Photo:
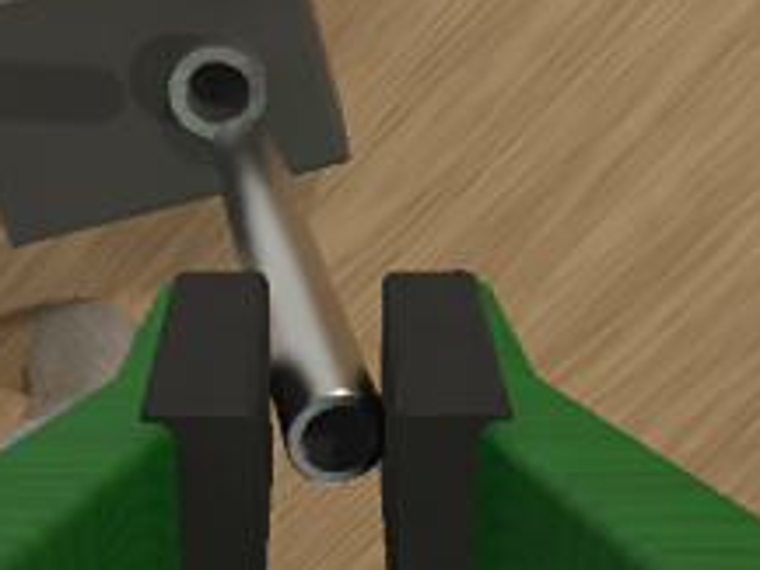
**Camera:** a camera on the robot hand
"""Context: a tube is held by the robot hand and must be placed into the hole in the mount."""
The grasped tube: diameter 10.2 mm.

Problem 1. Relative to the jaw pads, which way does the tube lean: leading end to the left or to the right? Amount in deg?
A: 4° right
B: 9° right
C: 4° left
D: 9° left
D

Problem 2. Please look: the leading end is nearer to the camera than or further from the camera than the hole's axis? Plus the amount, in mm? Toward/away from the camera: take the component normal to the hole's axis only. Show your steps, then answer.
Leading end at (243, 148), hole at (217, 93)
Gap along the axis ≈ 16.9 mm
Pushed straight in, it lands at (246, 114)
Its miss has a component of 18.3 px further from the camera
Scale that way ≈ 5.82 px/mm
Offset = 18.3 / 5.82 = 3.1 mm
Answer: further, 3.1 mm

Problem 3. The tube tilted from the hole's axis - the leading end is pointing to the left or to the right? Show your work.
Leading end at (243, 148)
50 mm back along its center line: (289, 289)
If it were straight, that would be at (233, 291)
The difference has a component of 55.2 px to the right
At about 8.58 px/mm, that's 55.2 / 8.58 = 6.4 mm
Its back end leans asin(6.4 / 50) = 7° that way, so its leading end points to the left
Answer: left

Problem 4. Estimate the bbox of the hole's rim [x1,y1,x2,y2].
[184, 61, 250, 124]

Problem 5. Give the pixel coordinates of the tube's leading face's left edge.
(210, 146)

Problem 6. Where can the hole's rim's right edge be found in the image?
(250, 96)

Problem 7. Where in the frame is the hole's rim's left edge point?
(184, 89)

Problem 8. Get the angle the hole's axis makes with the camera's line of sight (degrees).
17°

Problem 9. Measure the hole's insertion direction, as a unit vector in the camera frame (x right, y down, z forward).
[-0.04, -0.36, 0.93]

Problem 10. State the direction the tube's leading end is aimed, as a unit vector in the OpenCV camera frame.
[-0.17, -0.36, 0.92]

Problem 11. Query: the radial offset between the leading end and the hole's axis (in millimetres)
5.9 mm
